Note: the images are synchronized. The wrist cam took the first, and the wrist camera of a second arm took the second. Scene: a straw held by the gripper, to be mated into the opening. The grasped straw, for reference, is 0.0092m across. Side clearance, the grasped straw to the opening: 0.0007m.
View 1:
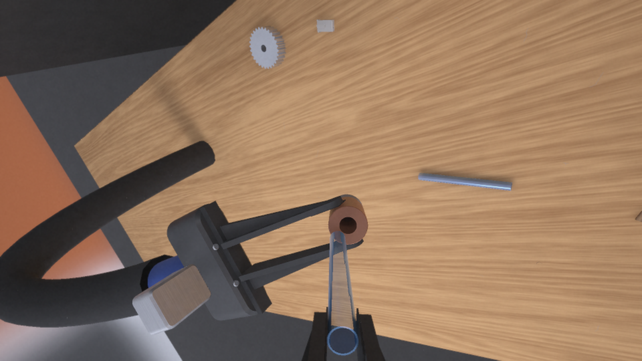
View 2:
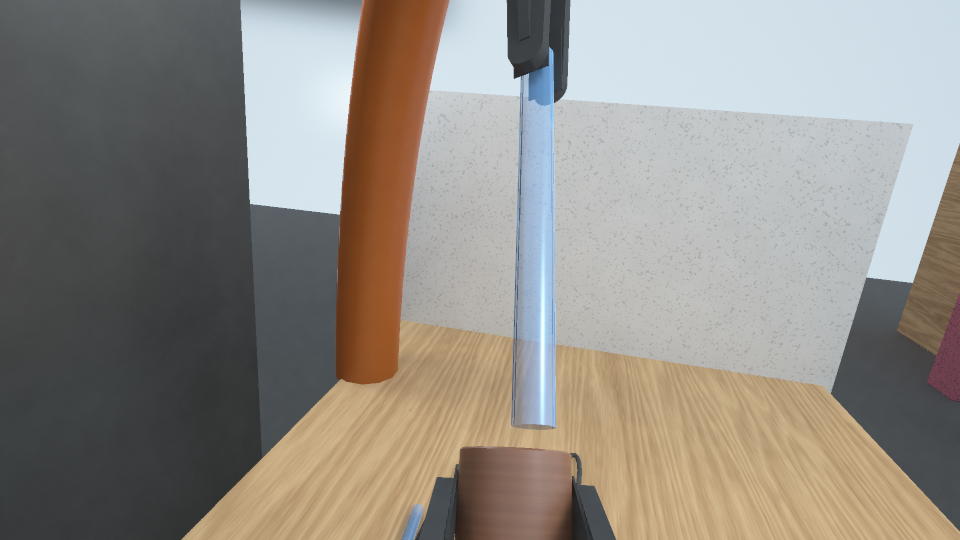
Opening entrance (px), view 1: (348, 225)
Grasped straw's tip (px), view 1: (337, 238)
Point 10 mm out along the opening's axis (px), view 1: (348, 230)
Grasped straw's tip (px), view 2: (533, 426)
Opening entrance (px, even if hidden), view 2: (515, 450)
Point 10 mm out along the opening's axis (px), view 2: (516, 403)
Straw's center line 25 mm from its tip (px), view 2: (534, 311)
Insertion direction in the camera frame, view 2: [-0.05, 0.92, -0.38]
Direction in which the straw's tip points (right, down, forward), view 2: [-0.06, 0.91, -0.40]
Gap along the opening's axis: 4.3 mm
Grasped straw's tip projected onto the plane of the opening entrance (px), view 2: (533, 449)
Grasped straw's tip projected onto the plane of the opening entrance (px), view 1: (337, 236)

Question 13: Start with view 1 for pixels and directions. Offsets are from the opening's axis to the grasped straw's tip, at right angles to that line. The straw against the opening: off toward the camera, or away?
away

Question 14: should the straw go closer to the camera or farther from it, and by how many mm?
closer to the camera, 6.6 mm

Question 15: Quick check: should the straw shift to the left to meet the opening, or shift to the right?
It should shift to the right.

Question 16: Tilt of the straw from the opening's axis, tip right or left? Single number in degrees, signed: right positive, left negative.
-1.2

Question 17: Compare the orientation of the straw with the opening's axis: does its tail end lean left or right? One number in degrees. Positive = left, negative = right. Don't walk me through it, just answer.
-1.2

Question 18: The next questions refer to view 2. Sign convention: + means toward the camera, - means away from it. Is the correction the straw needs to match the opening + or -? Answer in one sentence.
The correction is -.

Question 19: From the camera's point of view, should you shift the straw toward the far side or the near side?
The far side
